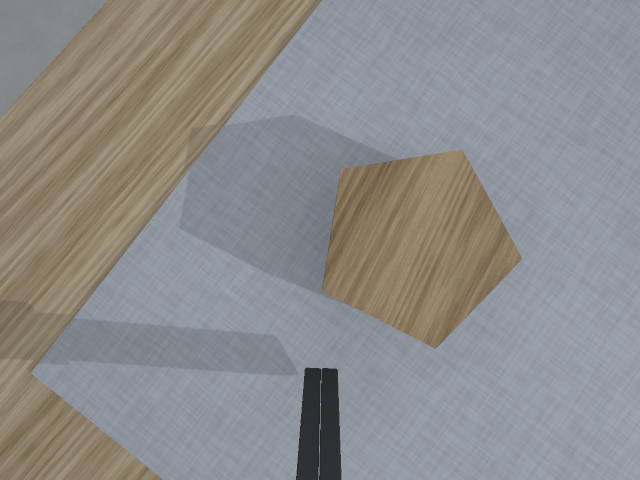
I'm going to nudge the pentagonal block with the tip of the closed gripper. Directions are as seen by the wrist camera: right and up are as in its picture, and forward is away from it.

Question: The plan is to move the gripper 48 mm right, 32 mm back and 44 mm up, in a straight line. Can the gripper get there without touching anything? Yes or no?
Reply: No

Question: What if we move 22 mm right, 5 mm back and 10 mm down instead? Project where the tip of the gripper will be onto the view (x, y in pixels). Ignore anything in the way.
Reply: (386, 414)
